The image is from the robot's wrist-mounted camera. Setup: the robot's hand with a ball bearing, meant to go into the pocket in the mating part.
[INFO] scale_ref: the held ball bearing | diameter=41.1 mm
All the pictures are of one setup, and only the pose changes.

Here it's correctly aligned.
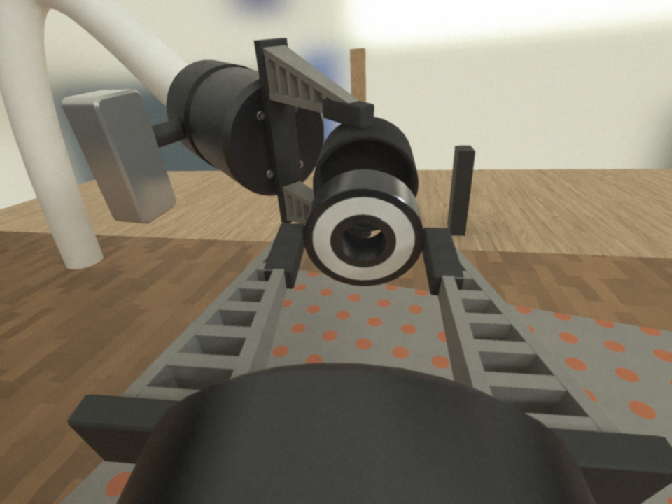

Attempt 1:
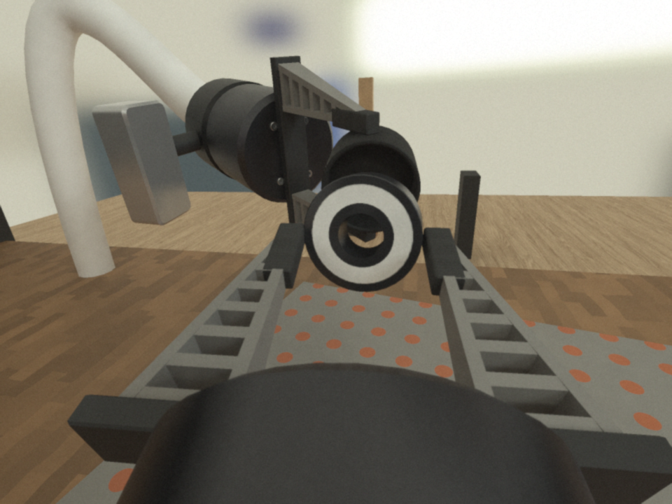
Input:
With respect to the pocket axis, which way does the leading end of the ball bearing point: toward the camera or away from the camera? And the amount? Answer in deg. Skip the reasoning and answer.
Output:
away, 17°
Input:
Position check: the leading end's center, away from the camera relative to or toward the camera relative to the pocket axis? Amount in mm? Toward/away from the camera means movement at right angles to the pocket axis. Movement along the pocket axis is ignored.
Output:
0.0 mm
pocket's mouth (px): (370, 190)
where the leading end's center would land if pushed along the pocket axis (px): (369, 190)

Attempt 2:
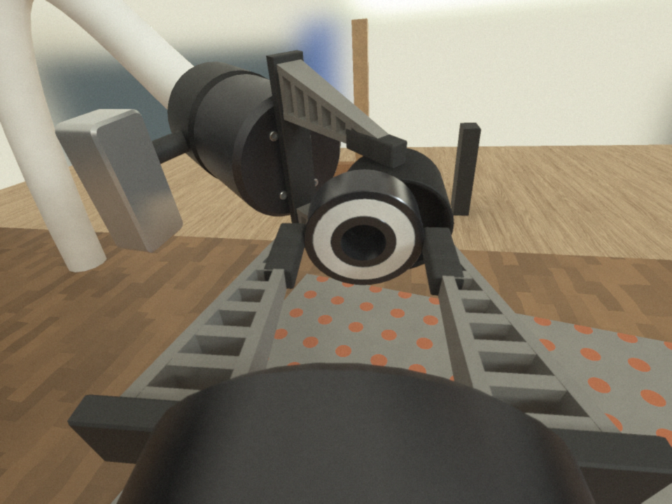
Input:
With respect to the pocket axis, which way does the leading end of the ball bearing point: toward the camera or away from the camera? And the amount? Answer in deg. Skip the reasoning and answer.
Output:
away, 1°
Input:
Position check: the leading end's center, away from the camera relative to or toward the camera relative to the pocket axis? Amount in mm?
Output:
toward, 8.7 mm
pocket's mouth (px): (393, 230)
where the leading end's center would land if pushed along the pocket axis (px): (363, 213)

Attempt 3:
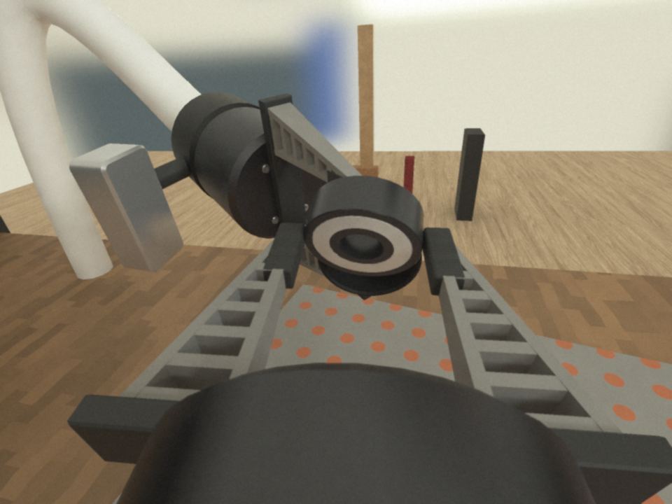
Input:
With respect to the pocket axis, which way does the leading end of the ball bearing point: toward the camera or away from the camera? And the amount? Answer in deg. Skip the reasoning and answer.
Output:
toward, 17°
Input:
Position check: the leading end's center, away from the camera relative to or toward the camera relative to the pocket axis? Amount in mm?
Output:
toward, 29.8 mm
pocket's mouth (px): (368, 261)
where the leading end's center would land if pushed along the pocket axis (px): (367, 204)

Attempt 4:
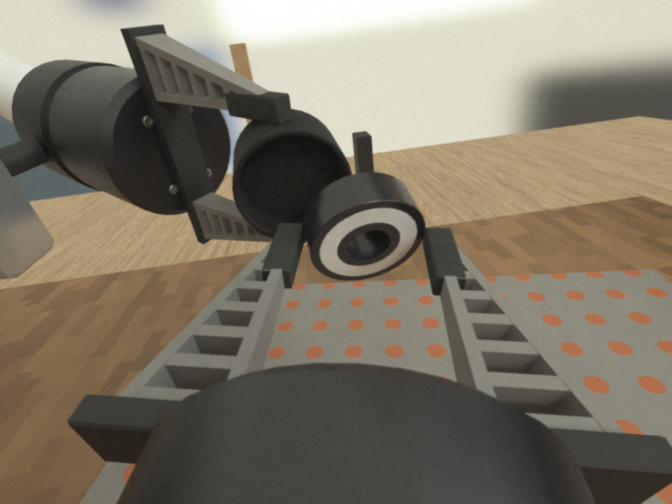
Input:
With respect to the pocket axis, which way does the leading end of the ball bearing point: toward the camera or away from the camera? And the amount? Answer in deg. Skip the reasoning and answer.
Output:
toward, 12°
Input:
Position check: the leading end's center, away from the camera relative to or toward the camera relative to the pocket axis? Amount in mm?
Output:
away, 12.0 mm
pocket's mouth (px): (294, 190)
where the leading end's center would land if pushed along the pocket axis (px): (348, 198)

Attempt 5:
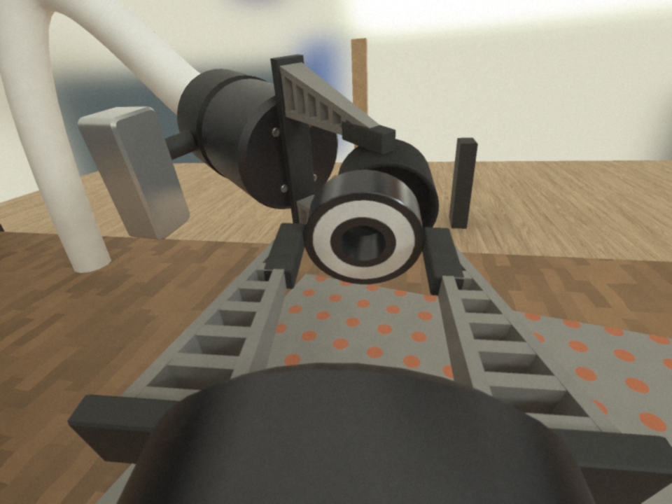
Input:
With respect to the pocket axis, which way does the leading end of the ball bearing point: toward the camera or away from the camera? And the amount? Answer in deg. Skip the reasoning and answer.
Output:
toward, 3°
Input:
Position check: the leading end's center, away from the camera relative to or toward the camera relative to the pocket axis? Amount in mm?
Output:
toward, 10.0 mm
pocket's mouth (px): (384, 212)
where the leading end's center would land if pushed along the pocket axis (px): (364, 192)
